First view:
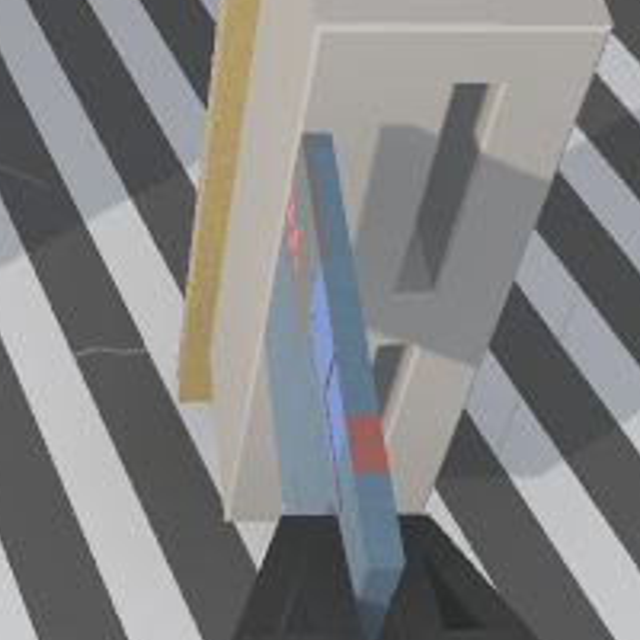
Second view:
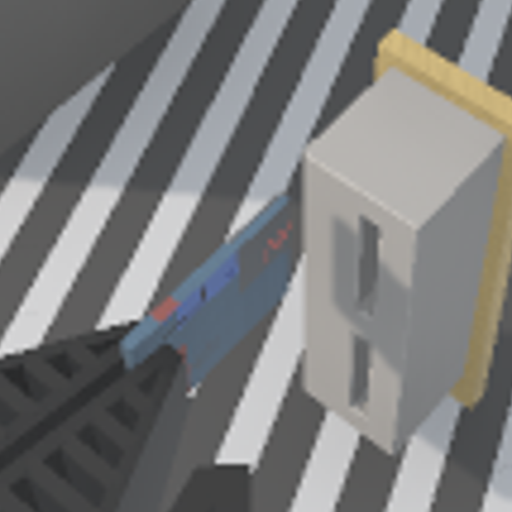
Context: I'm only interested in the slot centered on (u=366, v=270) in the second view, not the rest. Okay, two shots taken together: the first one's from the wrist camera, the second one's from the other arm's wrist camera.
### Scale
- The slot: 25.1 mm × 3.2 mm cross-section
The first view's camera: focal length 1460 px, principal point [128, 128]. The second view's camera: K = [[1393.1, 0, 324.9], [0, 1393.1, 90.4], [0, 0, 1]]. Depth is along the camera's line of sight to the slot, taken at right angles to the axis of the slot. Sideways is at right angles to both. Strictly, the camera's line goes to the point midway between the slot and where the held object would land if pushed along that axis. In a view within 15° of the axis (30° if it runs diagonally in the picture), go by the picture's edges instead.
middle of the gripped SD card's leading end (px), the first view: [294, 240]
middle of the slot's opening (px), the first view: [444, 199]
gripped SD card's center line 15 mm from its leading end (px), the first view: [318, 413]
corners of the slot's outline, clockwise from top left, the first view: [457, 86], [501, 86], [433, 295], [395, 296]
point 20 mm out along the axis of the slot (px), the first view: [498, 426]
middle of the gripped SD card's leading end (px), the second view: [285, 242]
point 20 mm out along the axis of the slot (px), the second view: [278, 363]
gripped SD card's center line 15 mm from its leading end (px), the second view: [217, 309]
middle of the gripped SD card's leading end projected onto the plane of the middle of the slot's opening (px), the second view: [303, 225]
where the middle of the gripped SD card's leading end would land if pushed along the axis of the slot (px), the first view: [288, 197]

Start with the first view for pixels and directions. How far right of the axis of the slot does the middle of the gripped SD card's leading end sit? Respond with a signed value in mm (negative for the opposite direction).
-11.6

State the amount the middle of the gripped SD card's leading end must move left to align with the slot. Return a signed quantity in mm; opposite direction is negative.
-11.6
